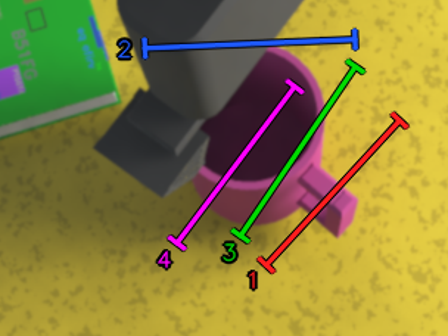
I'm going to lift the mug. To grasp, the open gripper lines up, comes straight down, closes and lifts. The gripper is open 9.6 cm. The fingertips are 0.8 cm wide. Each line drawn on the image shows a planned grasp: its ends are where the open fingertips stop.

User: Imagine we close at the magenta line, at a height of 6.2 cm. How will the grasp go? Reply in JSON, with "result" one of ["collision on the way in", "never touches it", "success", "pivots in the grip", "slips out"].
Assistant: {"result": "collision on the way in"}
